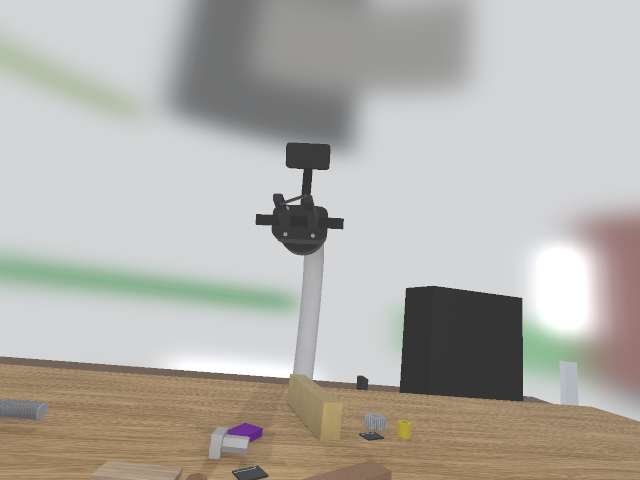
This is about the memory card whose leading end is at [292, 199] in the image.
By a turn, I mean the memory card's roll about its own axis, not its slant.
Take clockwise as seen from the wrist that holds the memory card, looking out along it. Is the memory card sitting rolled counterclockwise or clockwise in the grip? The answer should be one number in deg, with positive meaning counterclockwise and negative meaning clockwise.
-21
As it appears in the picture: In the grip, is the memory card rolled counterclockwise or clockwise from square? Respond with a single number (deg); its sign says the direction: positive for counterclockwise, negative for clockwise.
+21
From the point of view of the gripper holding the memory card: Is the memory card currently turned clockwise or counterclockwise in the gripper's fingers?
Clockwise
